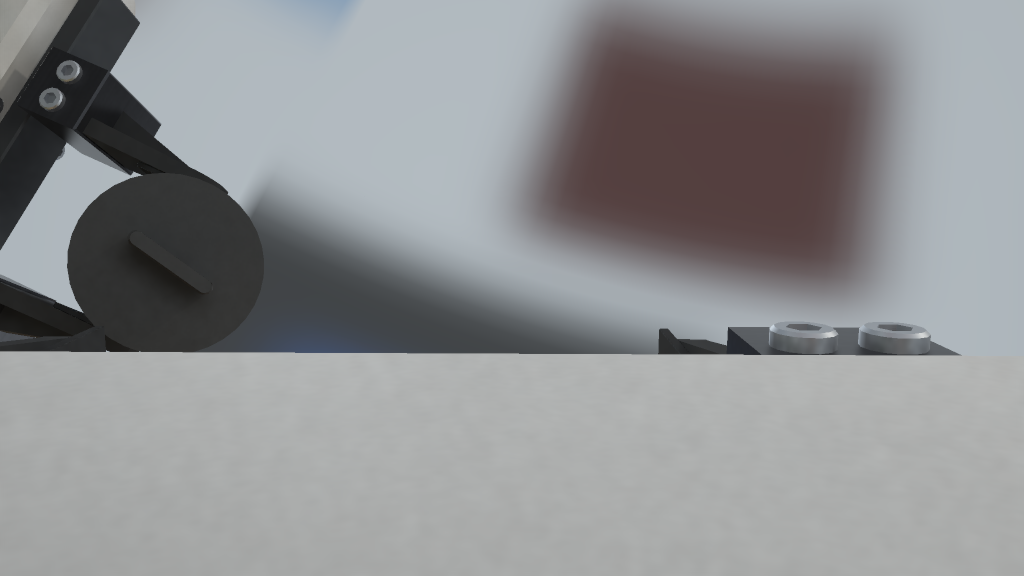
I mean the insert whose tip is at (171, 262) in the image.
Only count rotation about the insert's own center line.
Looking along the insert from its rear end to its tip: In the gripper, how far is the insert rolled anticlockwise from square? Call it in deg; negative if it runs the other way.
9
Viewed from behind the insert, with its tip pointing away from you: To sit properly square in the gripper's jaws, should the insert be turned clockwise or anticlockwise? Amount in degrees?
9° clockwise
